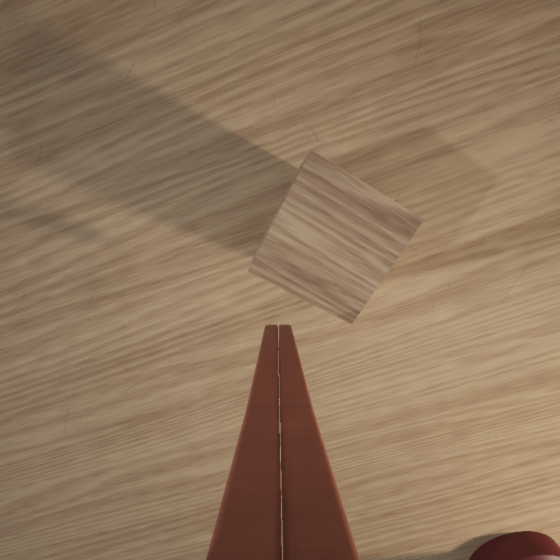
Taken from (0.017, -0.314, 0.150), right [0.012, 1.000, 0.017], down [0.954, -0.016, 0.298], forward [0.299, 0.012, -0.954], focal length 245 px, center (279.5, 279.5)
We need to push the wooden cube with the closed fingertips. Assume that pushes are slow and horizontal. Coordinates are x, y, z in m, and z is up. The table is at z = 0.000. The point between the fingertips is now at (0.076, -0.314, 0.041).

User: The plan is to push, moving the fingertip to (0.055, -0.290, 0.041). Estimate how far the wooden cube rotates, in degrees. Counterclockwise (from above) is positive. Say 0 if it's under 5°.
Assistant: 16
